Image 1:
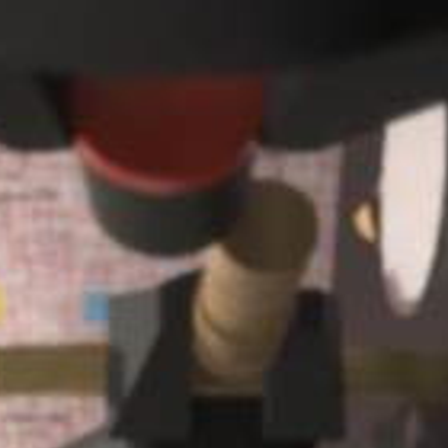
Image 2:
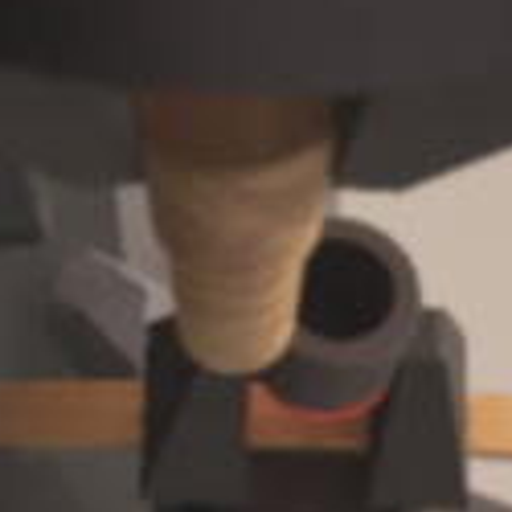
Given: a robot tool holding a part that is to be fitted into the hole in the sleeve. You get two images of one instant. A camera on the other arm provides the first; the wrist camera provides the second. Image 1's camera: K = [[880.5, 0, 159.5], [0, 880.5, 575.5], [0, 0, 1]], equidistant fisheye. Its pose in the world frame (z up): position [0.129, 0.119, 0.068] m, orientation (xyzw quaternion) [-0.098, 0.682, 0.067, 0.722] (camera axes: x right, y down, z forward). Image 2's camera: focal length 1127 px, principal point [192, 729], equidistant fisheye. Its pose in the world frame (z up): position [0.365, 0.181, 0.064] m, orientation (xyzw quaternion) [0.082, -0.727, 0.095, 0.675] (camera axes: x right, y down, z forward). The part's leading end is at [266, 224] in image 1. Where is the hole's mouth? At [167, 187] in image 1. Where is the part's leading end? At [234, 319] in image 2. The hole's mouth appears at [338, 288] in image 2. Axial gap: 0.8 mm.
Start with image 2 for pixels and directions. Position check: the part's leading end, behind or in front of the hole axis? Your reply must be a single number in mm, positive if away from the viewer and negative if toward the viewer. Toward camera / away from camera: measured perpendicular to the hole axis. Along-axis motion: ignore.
-6.5

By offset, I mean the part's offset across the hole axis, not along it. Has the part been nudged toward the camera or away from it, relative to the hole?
Toward it

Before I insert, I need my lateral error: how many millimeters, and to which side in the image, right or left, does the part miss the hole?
12.6 mm, left
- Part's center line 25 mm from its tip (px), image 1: [250, 286]
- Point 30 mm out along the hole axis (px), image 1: [167, 264]
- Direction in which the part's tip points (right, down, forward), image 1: [-0.01, -0.02, -1.00]
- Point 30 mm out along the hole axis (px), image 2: [365, 178]
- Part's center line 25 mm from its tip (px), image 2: [235, 236]
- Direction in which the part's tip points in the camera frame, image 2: [0.03, 0.00, 1.00]
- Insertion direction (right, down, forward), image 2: [0.03, 0.01, 1.00]
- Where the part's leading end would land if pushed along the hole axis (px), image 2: [233, 321]
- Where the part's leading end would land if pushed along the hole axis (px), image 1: [267, 222]

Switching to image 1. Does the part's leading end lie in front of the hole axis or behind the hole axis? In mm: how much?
In front, 3.2 mm

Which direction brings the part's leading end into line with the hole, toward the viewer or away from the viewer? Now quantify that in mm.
Away, 3.2 mm
